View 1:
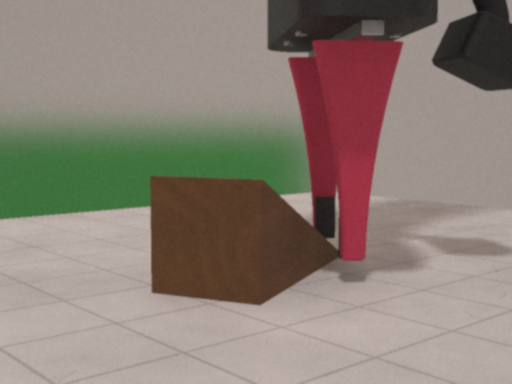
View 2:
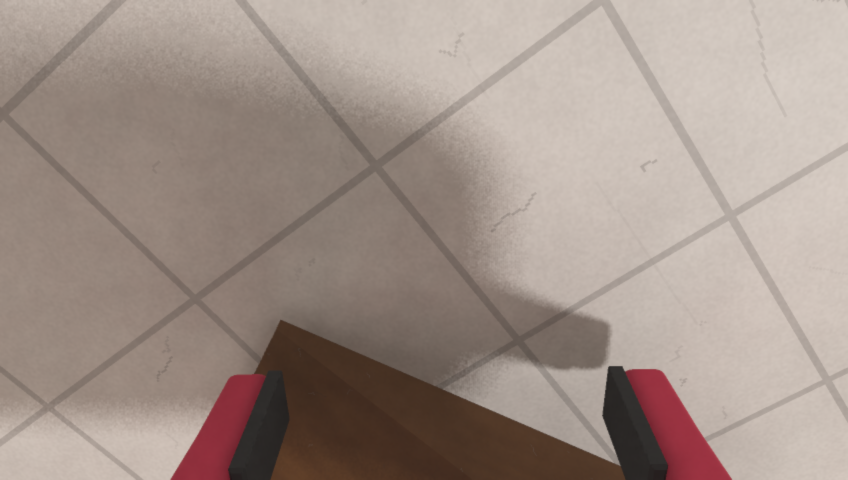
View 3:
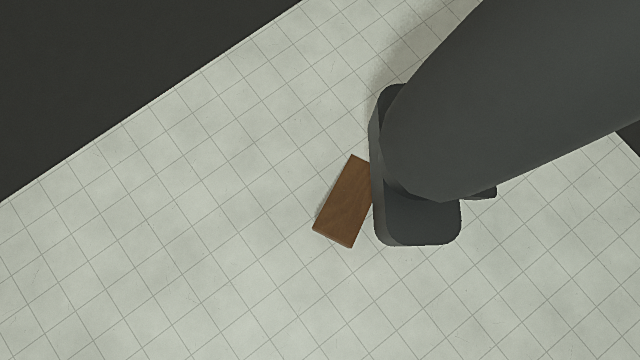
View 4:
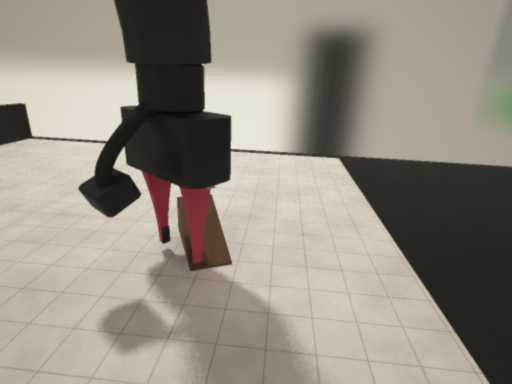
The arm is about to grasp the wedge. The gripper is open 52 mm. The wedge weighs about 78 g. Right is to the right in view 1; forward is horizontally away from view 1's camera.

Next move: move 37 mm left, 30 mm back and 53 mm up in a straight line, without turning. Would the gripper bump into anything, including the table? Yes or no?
No
